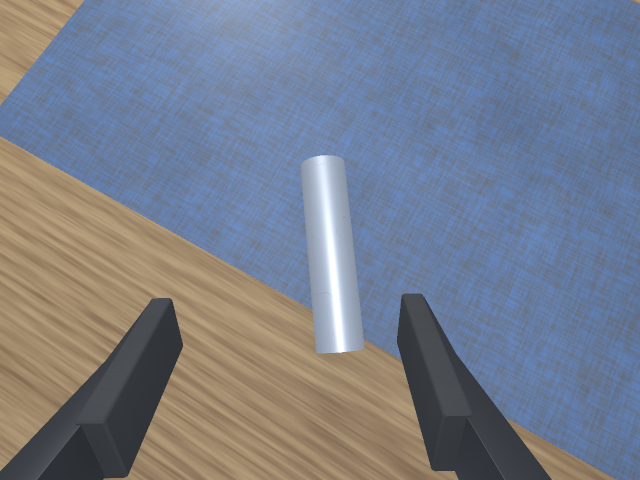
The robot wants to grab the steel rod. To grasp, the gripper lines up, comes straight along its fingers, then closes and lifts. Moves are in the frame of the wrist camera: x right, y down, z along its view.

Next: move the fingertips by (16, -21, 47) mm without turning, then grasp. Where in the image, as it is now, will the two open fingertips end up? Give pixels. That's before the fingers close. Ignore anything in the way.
(251, 253) and (411, 250)

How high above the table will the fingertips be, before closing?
18 mm

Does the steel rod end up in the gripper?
Yes.

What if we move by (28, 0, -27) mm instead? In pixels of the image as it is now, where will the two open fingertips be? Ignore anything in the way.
(248, 346) and (530, 340)

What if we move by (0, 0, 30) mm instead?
(205, 306) and (383, 303)

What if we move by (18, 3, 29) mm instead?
(251, 314) and (429, 311)

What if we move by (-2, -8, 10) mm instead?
(183, 293) and (387, 289)

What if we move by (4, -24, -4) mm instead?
(185, 251) and (412, 246)

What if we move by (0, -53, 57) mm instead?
(223, 186) and (373, 184)
